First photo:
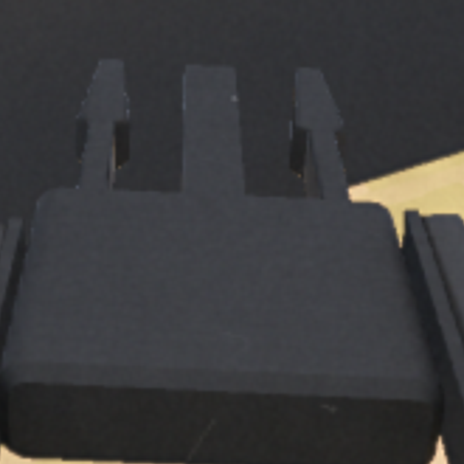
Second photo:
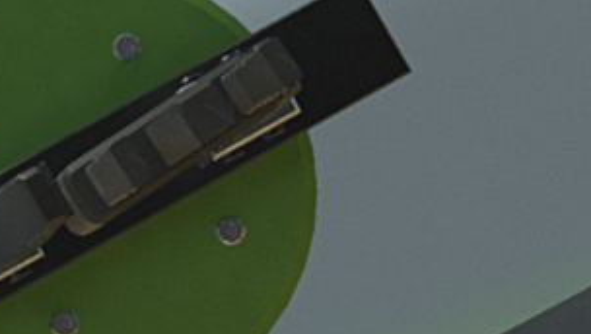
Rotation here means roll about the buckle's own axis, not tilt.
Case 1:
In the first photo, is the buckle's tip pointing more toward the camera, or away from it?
Away
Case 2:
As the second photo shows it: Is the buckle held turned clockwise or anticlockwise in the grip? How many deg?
Anticlockwise, 5°
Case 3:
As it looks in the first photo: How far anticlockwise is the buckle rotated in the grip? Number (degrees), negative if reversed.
-5
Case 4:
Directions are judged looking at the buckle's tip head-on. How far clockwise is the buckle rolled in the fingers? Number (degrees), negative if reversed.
-5
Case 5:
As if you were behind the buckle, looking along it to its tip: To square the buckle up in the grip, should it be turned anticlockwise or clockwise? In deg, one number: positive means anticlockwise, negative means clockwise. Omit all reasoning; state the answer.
5
